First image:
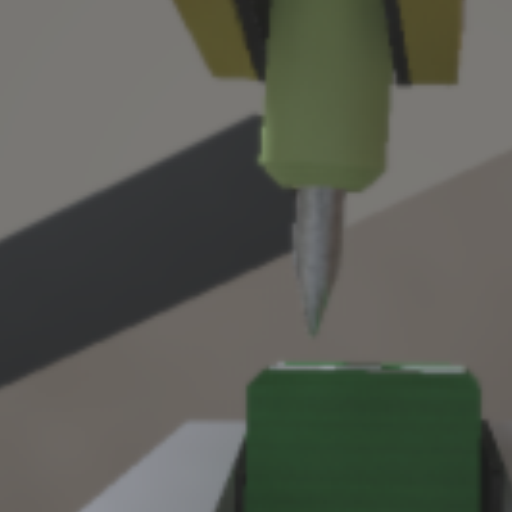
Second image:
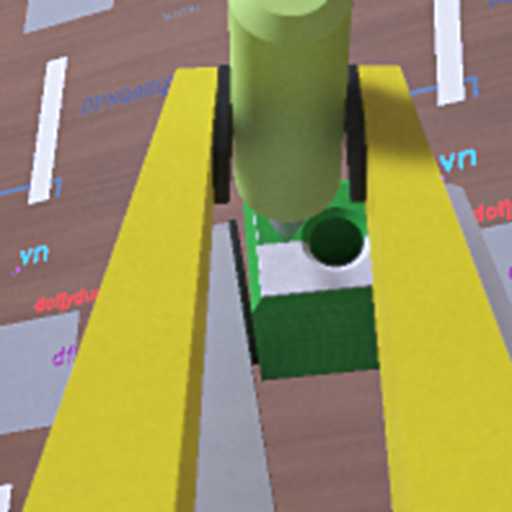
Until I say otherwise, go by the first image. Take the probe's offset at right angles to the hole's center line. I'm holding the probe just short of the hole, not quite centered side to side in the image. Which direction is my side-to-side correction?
Rightward.

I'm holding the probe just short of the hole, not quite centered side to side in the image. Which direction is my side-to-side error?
Leftward.

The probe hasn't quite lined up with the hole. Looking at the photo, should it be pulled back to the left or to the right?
It should be pulled back to the right.

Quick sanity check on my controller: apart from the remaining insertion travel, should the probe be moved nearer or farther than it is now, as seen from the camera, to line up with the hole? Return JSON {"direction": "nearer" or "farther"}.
{"direction": "farther"}

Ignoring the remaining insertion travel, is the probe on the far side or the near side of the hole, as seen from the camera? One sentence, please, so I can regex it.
It is on the near side.

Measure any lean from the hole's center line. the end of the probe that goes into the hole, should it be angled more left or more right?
right

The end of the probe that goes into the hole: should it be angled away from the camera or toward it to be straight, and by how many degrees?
Toward the camera, 3°

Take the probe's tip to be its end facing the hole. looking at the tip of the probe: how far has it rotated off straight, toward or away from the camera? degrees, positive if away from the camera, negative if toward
+3°
